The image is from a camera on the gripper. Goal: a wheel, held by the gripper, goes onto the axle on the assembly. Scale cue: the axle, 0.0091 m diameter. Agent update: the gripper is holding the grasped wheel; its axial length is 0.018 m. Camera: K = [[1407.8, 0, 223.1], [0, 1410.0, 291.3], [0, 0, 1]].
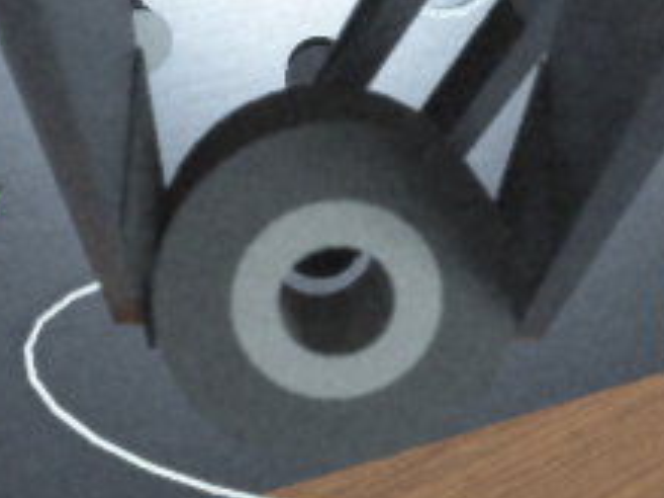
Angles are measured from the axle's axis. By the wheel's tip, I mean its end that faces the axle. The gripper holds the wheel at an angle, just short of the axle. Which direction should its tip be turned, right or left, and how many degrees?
Right, 5 degrees
